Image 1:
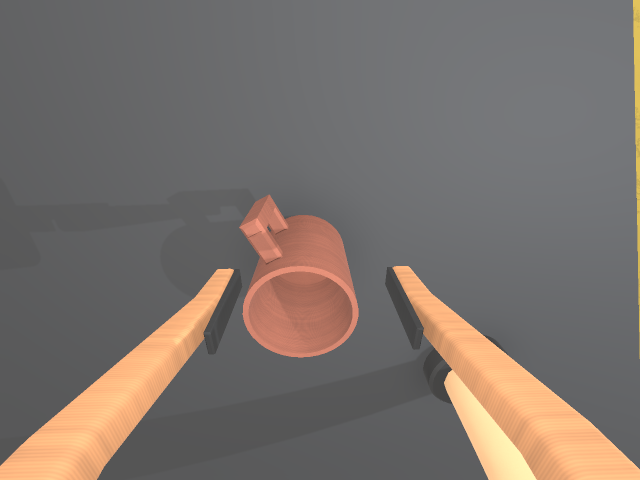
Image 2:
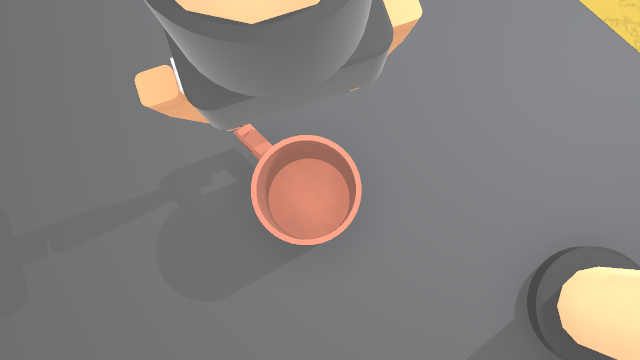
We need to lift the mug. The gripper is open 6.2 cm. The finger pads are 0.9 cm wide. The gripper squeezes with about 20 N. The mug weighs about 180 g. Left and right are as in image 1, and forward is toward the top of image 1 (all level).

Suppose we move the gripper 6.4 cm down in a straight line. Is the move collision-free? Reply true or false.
false
